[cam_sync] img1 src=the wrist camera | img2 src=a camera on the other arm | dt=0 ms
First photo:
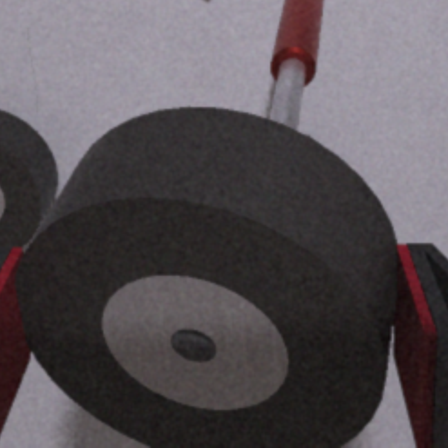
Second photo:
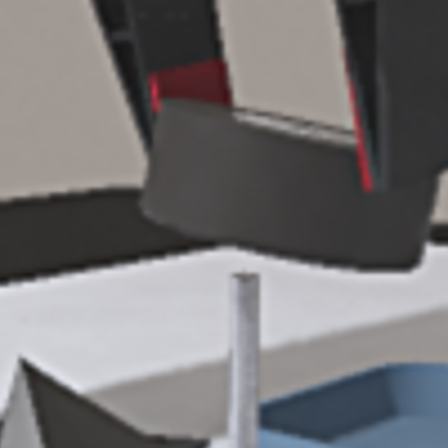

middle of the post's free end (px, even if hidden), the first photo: [271, 198]
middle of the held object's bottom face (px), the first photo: [230, 241]
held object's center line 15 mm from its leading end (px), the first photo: [194, 342]
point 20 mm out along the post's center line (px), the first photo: [253, 306]
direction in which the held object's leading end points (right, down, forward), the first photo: [0.22, -0.51, 0.83]
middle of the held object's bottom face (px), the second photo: [280, 237]
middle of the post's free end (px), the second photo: [245, 274]
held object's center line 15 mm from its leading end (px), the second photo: [302, 132]
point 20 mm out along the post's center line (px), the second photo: [246, 132]
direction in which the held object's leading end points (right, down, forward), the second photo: [-0.20, 0.97, 0.12]
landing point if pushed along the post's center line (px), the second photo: [279, 277]
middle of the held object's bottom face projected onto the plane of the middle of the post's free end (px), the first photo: [235, 214]
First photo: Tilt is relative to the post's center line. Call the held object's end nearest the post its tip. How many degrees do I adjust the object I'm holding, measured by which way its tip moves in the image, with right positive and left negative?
-5.2°
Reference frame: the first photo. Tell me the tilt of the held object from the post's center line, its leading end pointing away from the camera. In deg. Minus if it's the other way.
-10.0
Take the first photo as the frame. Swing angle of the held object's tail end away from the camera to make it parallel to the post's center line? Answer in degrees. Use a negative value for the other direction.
-10.0
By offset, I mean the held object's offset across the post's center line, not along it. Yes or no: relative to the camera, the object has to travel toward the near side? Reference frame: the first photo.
Yes
